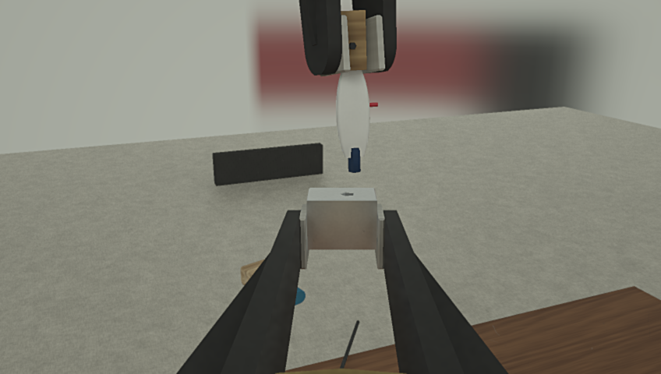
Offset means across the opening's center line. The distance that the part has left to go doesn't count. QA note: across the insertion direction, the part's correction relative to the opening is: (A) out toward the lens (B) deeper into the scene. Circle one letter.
B
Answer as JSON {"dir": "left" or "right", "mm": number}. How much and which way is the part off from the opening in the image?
{"dir": "right", "mm": 2.1}
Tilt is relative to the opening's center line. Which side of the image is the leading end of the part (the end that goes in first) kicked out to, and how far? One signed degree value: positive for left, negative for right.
-2°
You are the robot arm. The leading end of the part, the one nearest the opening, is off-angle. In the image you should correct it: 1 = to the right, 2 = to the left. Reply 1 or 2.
2
